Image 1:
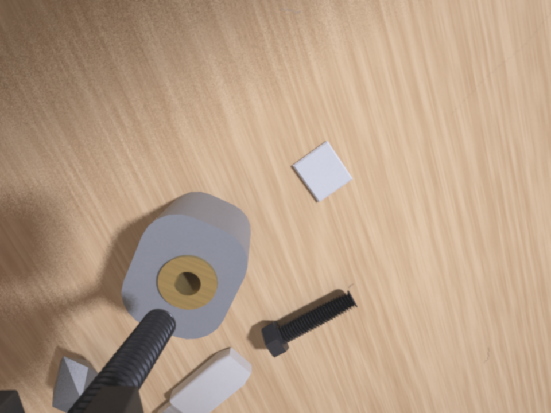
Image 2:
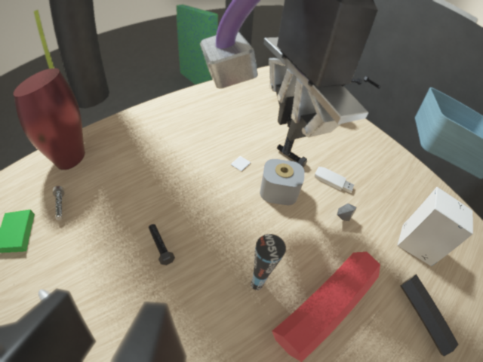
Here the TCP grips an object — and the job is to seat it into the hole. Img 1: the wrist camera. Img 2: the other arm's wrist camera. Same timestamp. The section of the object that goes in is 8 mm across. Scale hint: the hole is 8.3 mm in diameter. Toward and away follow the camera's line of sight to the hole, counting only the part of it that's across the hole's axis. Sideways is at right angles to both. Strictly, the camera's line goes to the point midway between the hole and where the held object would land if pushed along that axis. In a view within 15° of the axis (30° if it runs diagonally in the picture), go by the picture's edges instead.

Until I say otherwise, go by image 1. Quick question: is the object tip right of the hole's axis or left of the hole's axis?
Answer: Left
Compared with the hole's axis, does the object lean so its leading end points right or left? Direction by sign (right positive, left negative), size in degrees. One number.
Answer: 6
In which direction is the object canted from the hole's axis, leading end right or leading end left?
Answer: Right
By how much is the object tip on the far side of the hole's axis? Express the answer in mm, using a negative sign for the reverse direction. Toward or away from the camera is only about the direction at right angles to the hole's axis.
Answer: -2.9
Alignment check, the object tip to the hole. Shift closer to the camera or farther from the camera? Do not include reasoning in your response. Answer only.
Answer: Farther
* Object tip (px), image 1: (160, 322)
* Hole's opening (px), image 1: (187, 283)
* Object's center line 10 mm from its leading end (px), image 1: (140, 350)
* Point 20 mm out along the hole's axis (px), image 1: (170, 322)
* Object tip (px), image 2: (286, 152)
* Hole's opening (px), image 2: (284, 169)
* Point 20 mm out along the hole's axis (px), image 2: (288, 155)
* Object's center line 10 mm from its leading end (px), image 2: (288, 144)
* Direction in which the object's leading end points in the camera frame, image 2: [-0.07, 0.56, 0.83]
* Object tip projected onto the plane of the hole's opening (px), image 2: (281, 170)
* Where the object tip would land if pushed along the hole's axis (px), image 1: (184, 273)
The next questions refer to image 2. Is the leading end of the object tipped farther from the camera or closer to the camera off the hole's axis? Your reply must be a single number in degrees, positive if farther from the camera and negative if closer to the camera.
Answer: 6
